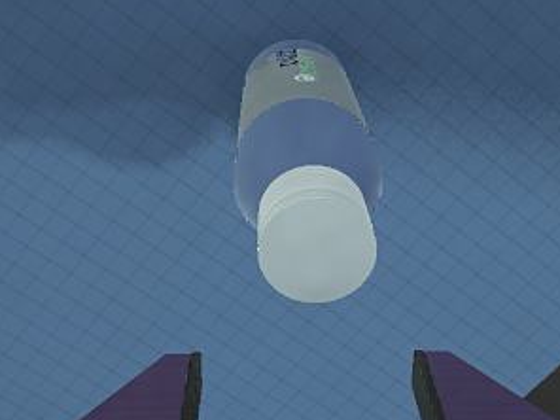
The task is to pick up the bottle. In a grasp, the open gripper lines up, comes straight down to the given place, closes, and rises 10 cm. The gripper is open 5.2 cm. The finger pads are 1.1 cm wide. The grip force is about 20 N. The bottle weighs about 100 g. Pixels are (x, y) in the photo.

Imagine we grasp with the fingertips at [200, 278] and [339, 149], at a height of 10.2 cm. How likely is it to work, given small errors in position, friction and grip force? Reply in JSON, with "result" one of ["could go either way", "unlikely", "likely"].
{"result": "could go either way"}
